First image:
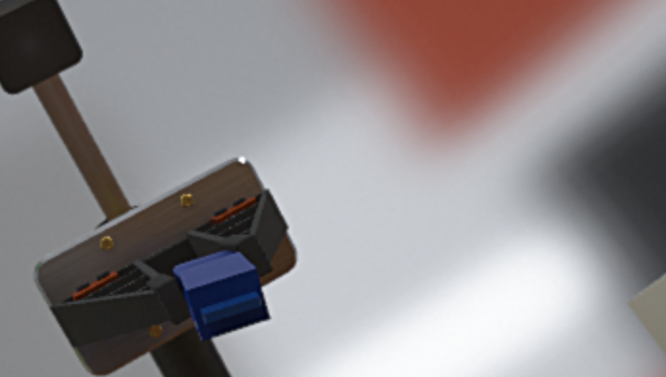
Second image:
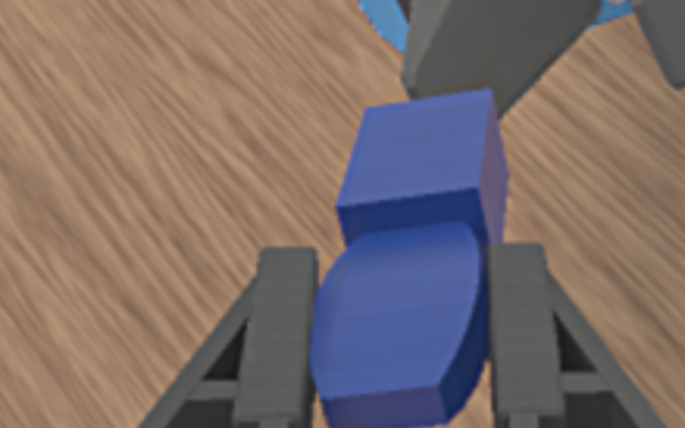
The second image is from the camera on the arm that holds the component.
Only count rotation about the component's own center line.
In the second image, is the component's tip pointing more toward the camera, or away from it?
away
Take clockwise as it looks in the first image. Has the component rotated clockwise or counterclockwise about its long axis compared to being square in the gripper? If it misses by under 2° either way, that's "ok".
clockwise
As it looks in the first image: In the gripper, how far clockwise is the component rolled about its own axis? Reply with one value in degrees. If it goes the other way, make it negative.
11
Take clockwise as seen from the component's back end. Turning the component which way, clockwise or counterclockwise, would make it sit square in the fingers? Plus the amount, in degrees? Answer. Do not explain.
clockwise, 11°
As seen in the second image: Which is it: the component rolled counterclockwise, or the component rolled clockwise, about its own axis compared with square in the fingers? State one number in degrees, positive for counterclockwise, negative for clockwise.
11
